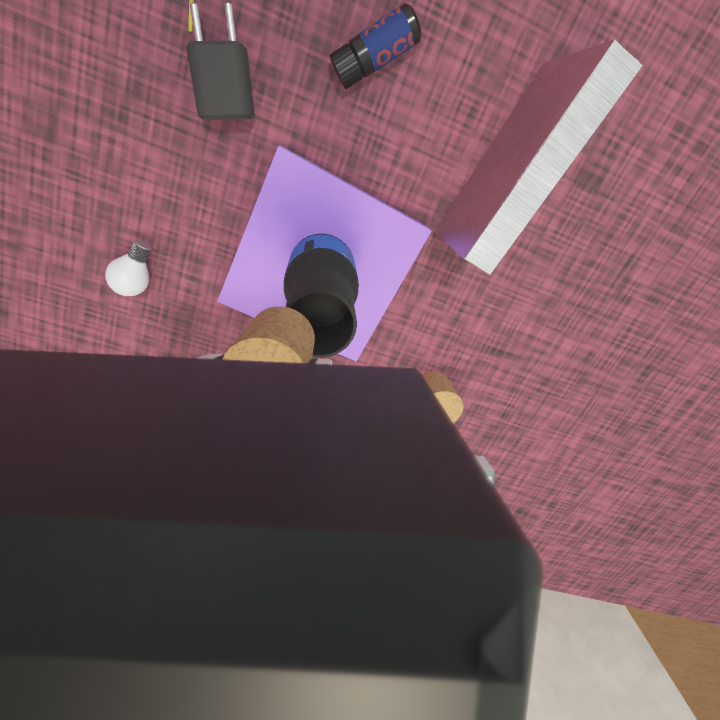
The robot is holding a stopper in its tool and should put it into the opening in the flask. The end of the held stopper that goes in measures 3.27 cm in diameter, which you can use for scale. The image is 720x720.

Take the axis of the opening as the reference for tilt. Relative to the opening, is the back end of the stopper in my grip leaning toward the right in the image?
No
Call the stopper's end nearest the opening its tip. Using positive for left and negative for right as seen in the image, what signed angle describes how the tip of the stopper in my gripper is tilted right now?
-6°
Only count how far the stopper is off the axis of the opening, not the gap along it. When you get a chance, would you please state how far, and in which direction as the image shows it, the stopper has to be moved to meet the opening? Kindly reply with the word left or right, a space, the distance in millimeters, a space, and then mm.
right 17.1 mm
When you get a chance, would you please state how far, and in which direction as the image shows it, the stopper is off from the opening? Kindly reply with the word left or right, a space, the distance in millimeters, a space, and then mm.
left 17.1 mm
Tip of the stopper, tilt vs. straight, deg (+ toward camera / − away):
2°
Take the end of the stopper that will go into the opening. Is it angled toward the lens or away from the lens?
Toward the lens
